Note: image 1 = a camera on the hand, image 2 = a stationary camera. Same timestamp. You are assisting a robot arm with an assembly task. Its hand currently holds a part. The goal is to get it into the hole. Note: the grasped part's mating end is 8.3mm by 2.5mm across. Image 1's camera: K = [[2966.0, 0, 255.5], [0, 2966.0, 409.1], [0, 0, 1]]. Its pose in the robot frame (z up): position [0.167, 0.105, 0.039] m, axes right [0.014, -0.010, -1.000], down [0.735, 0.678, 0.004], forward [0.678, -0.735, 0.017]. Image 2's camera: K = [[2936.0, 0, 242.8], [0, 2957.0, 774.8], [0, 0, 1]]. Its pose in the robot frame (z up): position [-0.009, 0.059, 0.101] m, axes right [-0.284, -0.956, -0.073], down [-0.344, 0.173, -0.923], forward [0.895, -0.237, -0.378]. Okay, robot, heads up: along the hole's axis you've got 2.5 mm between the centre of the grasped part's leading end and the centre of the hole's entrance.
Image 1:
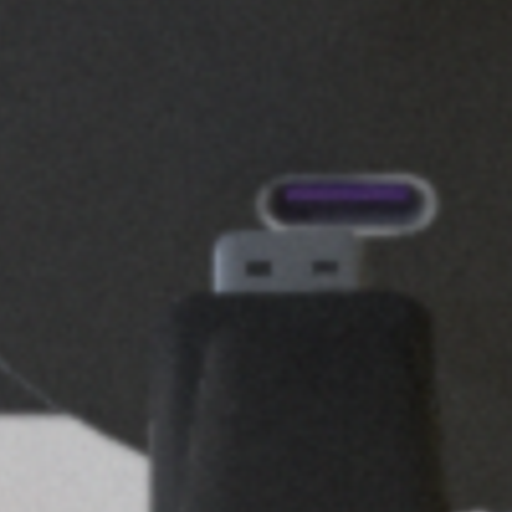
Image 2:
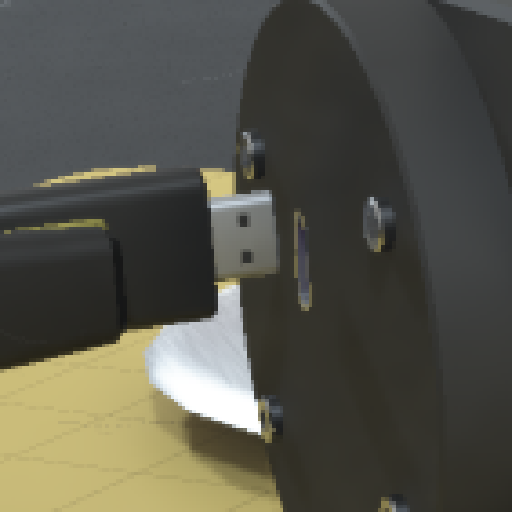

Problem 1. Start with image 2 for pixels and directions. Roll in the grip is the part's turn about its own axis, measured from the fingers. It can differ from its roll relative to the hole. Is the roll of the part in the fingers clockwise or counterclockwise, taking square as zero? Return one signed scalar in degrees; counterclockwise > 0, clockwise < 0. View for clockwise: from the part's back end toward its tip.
0
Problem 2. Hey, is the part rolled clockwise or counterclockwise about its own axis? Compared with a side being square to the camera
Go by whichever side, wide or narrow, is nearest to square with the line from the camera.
Clockwise
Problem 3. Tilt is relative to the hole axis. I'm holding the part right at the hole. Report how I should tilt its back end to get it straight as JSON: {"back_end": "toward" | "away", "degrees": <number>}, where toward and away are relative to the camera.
{"back_end": "toward", "degrees": 3}
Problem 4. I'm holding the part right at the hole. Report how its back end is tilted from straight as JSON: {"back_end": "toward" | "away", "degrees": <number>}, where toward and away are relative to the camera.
{"back_end": "away", "degrees": 3}
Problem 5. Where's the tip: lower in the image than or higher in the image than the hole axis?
Higher
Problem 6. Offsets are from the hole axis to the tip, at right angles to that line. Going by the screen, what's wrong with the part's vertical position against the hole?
It's high
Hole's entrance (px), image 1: (346, 204)
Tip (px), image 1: (290, 244)
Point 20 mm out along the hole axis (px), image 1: (351, 450)
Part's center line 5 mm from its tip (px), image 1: (292, 306)
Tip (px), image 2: (274, 231)
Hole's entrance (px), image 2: (302, 261)
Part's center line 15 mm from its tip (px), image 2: (128, 252)
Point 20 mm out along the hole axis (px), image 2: (109, 288)
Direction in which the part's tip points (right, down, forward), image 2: [0.97, -0.17, 0.19]
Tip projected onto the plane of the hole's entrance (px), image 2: (297, 228)
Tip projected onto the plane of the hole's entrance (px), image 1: (290, 216)
